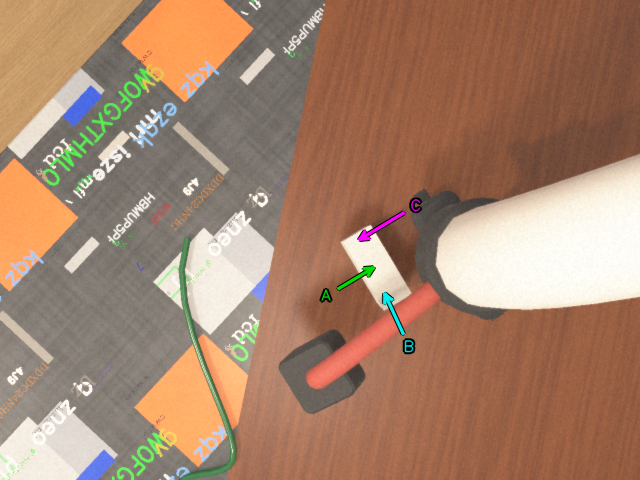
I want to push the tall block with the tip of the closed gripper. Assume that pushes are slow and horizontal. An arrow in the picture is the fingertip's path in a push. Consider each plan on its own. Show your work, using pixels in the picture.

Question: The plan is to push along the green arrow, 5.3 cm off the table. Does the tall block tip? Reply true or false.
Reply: Center of mass: (374, 266)
Path: (338, 288) to (373, 267)
The push is 5.3 cm up, and the edge of the base is 1.2 cm past the center of mass.
Tipping takes table friction over about 0.2, and most tables have more.
Answer: true

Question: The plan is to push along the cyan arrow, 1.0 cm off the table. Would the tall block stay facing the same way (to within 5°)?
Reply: Center of mass: (374, 266)
Path: (403, 333) to (384, 294)
The line of the push goes through the center of mass.
That leaves almost no lever to turn it.
Answer: Yes.
